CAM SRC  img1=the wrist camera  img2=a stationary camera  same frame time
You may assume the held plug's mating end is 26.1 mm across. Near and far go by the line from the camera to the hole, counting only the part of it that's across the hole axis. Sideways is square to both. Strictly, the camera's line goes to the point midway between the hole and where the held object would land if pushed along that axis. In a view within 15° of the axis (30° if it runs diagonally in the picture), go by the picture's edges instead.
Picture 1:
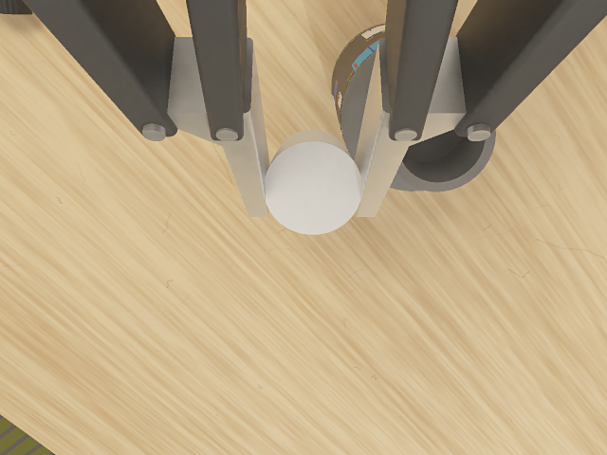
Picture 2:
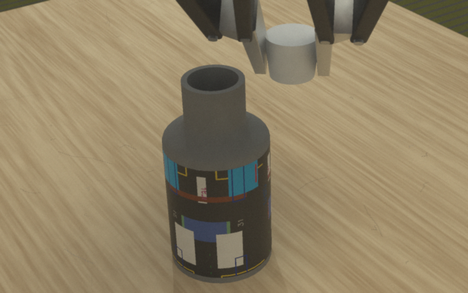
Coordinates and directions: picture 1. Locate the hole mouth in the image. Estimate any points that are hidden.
(441,141)

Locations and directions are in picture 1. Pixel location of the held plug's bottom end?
(311,166)

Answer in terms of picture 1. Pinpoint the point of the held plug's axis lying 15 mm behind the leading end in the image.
(312,181)

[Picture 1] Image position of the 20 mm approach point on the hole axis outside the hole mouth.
(458,159)

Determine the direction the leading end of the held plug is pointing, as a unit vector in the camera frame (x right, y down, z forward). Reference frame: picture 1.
[0.00, -0.40, 0.92]

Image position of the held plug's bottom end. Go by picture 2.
(292,74)

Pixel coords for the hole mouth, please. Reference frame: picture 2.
(212,78)

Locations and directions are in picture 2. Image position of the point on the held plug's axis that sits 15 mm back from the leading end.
(292,47)

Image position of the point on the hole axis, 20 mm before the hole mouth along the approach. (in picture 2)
(210,43)

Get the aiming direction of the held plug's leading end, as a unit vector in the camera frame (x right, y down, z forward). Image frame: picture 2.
[0.03, 0.85, 0.53]

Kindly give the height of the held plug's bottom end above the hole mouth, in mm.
0.2

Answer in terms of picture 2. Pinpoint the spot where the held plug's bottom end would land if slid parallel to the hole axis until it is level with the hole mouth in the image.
(292,74)

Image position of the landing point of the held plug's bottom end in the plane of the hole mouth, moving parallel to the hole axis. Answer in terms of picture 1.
(311,165)

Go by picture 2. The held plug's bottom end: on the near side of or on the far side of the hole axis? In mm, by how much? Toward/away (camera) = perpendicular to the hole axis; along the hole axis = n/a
2.6 mm to the far side

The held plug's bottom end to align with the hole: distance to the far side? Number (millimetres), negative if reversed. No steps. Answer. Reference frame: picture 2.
-2.6
